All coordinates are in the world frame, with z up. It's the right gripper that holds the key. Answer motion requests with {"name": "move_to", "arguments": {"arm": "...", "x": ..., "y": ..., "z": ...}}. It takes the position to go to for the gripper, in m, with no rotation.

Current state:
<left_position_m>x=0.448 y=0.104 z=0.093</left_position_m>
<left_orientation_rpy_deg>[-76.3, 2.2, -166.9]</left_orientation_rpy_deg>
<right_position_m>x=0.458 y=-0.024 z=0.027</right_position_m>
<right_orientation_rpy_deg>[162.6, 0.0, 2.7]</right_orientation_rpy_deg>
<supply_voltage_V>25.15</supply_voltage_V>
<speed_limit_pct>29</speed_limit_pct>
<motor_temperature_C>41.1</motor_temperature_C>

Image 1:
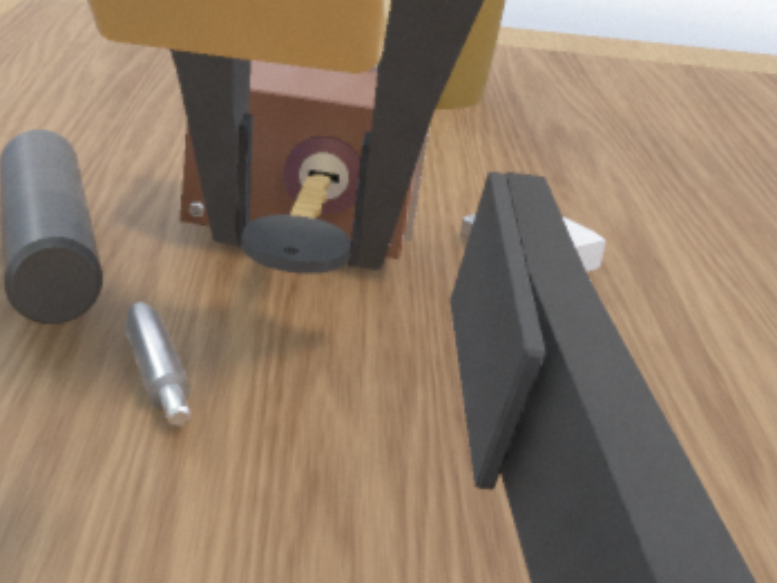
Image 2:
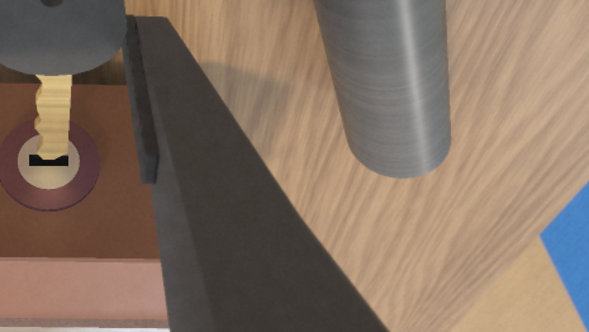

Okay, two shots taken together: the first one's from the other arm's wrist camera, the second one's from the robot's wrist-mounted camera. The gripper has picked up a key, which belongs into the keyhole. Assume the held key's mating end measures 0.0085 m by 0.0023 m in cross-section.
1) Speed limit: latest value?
29%
